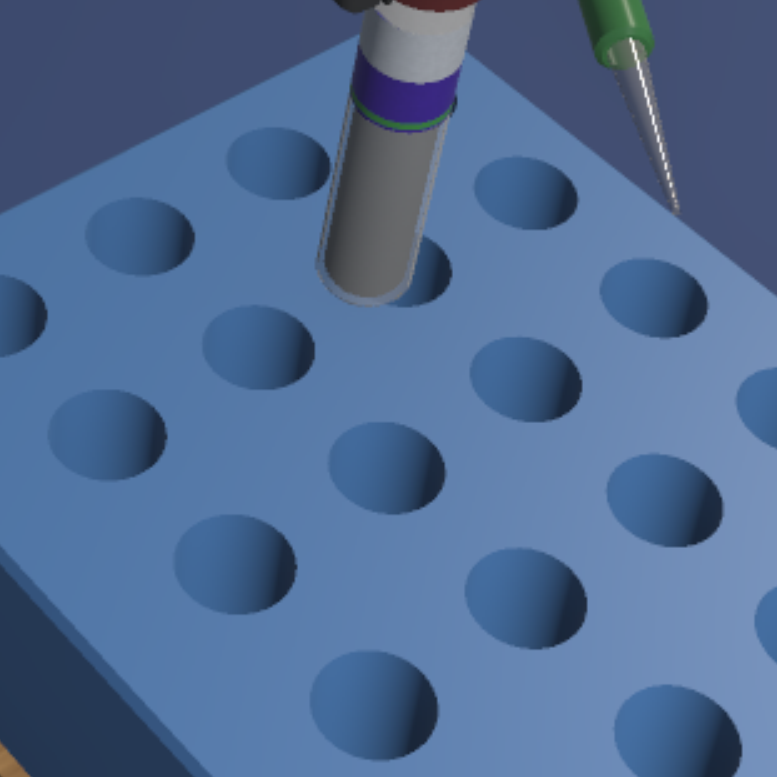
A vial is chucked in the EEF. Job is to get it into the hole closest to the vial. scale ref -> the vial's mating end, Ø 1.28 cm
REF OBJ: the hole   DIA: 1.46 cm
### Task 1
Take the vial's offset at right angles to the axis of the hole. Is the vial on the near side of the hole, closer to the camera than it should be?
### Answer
Yes
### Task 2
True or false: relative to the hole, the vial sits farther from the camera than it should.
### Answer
False
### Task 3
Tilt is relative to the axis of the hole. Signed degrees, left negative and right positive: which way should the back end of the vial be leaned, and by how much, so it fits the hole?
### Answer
-2°
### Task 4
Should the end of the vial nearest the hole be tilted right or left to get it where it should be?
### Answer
right
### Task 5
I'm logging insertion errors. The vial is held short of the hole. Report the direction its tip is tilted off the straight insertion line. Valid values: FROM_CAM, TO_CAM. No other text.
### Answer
FROM_CAM
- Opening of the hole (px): (397, 266)
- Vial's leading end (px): (363, 272)
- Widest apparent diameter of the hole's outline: 109 px
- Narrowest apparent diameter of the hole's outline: 77 px
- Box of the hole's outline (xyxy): [343, 228, 451, 307]
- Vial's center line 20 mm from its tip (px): (385, 168)
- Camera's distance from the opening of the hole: 36.3 cm
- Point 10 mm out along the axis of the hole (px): (407, 212)
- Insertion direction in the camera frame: [-0.11, 0.81, 0.58]
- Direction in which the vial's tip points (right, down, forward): [-0.14, 0.76, 0.63]
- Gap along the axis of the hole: 1.6 mm
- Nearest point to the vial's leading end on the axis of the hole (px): (399, 258)
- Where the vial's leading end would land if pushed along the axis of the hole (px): (361, 281)
